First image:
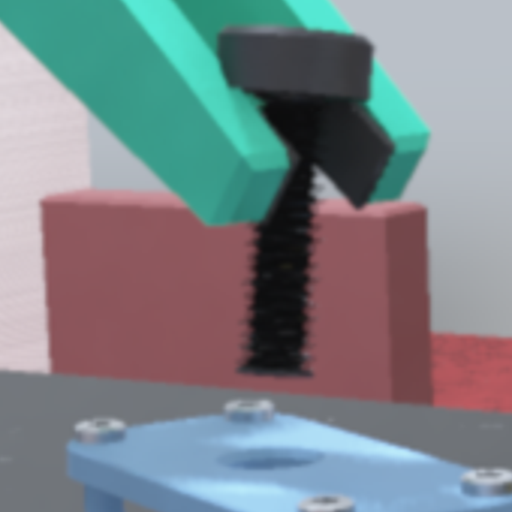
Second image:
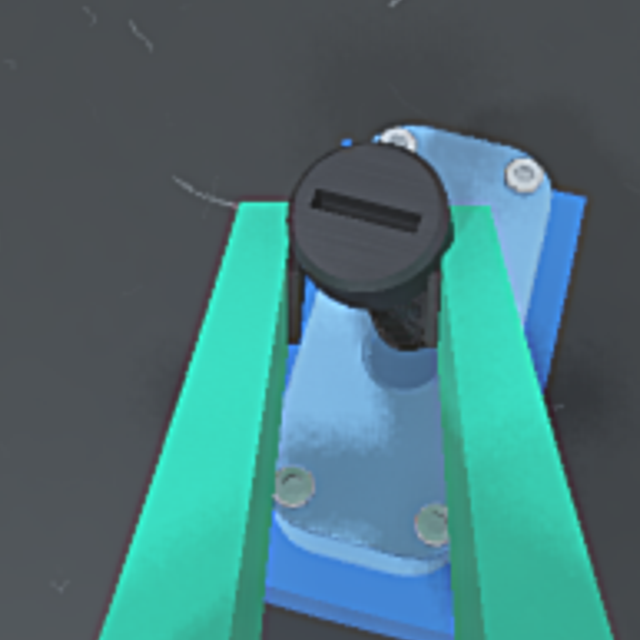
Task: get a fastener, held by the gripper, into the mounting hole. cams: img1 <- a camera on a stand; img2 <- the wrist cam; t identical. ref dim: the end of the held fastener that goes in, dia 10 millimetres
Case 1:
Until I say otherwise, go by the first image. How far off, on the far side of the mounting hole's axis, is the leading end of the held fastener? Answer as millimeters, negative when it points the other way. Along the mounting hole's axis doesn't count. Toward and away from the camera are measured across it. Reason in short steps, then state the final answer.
The first image: tip at [274, 375], mounting hole at [270, 458]
The second image: tip at [409, 321], mounting hole at [405, 352]
Let g be the gap along the axis, d the offset away from the first image's camera, and s the offset to the right in the first image
s ≈ 1.0 mm
In the first image it looks 10.0 mm out along the axis: 0.98 g + 0.2 d = 10.0
In the second image it looks 4.6 mm out along the axis: 0.3 g - 0.78 d + 0.55 s = 4.6
Solving: g = 10.4 mm, d = -1.2 mm
Final answer: -1.2

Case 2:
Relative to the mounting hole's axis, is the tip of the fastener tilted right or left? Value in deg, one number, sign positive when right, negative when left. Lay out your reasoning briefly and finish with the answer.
Tip at [274, 375]
30 mm back along its center line: [290, 127]
If it were straight, that would be at [263, 128]
The difference has a component of 26.8 px right
At about 8.35 px/mm, that's 26.8 / 8.35 = 3.2 mm
Its rear end leans asin(3.2 / 30) = 6° that way, so its tip points left
Final answer: -6

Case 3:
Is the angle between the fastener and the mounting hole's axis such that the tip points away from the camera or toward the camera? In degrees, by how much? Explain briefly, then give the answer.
If it were straight, the fastener would be seen about 80° from end-on
It's seen about 87° from end-on
Its rear end leans 87 - 80 = 7° away from the camera, so its tip points toward the camera
Final answer: 7° toward

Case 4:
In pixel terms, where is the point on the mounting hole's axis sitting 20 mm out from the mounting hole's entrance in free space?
[263, 296]

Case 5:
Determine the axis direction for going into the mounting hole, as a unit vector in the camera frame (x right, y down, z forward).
[0.03, 0.98, 0.20]

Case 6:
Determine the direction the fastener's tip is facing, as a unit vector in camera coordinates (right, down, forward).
[-0.07, 1.00, 0.07]

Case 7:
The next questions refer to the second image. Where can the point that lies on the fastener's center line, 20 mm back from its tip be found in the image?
[390, 275]

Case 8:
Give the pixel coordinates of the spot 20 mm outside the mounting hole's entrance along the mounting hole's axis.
[411, 309]

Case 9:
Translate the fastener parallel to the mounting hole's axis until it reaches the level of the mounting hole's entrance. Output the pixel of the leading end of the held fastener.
[406, 343]

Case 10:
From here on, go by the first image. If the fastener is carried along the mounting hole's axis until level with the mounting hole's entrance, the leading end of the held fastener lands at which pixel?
[278, 459]
